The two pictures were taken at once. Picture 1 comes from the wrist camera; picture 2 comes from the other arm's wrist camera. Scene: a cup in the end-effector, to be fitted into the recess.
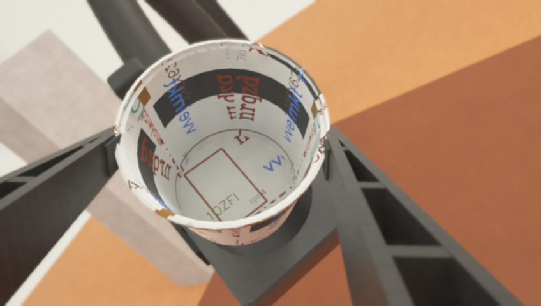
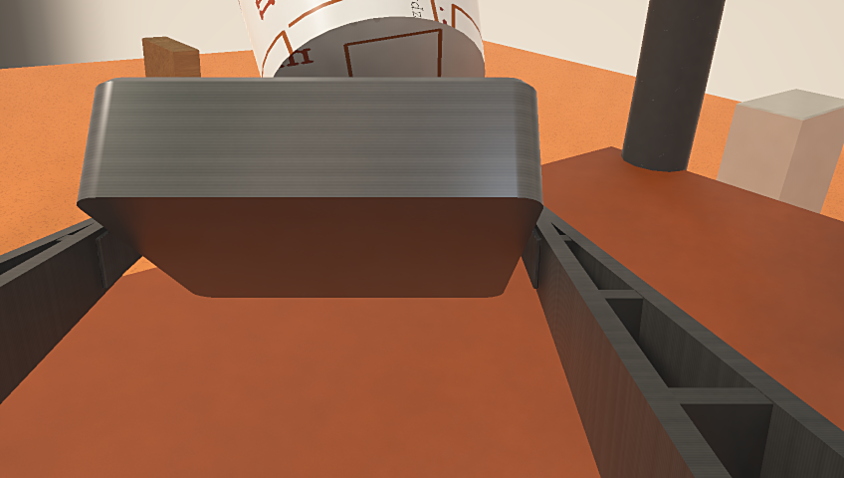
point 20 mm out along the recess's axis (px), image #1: [240, 181]
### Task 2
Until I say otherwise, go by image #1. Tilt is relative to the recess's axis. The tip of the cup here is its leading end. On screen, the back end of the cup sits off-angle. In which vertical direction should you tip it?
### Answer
Down
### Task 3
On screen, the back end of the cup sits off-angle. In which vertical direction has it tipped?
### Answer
Up
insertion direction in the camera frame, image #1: [0.22, 0.37, 0.90]
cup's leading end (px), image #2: [378, 92]
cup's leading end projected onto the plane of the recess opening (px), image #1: [246, 197]
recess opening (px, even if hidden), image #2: [366, 156]
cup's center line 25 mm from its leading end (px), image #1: [230, 162]
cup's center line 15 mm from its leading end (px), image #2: [368, 40]
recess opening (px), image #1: [252, 195]
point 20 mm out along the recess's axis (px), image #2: [368, 78]
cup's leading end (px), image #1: [236, 187]
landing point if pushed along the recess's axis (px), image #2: [377, 154]
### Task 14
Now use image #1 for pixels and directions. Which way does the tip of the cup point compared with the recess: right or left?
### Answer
Left
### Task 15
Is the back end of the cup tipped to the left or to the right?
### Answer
right
